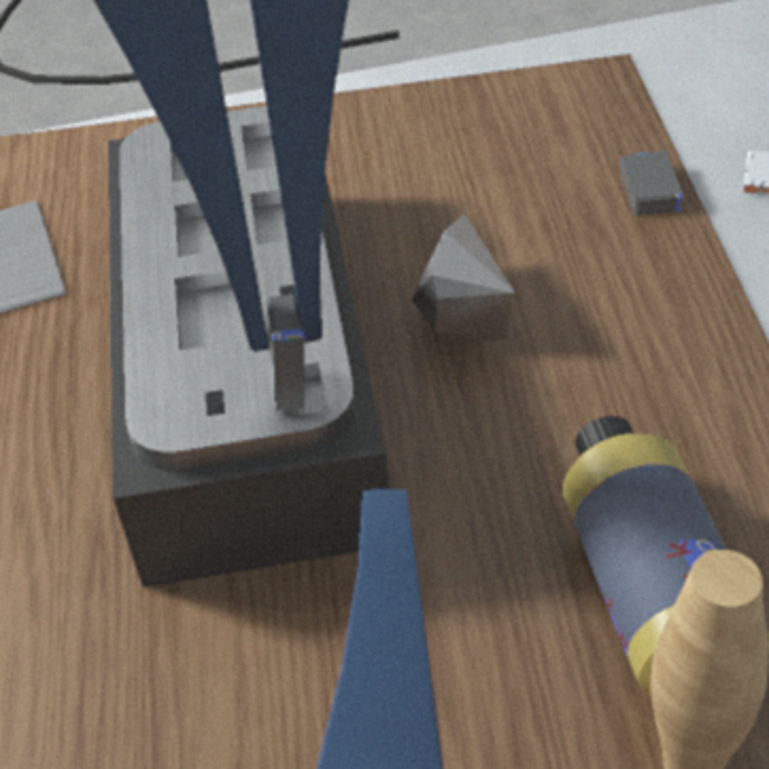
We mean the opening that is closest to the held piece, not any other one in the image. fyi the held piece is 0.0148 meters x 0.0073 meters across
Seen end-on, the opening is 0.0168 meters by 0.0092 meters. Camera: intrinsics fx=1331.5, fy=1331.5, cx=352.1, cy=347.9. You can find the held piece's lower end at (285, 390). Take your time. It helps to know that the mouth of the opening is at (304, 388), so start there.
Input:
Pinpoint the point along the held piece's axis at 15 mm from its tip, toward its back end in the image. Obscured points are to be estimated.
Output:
(285, 344)

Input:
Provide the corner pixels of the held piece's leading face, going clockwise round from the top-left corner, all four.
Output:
(271, 372), (293, 370), (300, 408), (278, 410)

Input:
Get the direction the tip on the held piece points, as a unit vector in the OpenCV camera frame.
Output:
[-0.02, 0.73, 0.68]

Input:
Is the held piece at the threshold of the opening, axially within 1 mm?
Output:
yes

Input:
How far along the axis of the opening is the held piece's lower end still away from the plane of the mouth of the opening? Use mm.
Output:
0.5 mm

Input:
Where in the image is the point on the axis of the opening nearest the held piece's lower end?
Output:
(304, 387)

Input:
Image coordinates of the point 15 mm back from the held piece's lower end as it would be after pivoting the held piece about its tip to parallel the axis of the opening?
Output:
(278, 345)

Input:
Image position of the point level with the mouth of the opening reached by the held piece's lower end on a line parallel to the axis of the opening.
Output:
(286, 391)

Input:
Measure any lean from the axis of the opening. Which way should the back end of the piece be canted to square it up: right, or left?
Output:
It should be canted left.

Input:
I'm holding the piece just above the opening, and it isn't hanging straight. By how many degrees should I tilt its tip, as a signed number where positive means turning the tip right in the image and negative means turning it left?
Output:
6°

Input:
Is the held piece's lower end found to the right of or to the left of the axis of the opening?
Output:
left

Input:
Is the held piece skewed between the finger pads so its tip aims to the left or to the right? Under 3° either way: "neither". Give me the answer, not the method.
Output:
left
